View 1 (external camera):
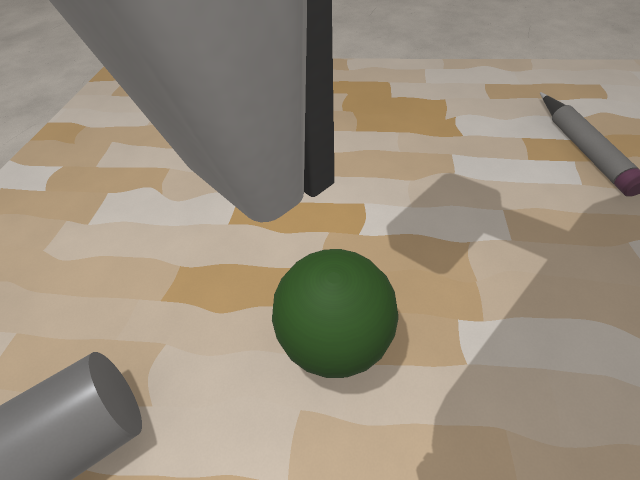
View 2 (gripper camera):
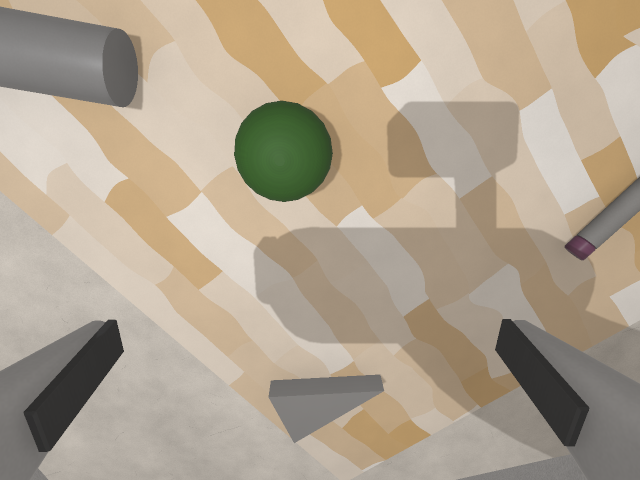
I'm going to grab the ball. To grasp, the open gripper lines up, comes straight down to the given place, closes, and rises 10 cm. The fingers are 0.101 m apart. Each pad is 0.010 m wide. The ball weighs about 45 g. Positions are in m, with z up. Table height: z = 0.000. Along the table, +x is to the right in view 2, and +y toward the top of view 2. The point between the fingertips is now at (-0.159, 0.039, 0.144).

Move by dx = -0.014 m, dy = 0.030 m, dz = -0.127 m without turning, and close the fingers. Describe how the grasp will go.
It's held firmly, and lifts cleanly.

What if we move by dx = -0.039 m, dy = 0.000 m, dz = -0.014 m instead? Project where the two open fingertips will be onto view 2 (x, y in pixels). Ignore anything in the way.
(12, 308) and (349, 307)
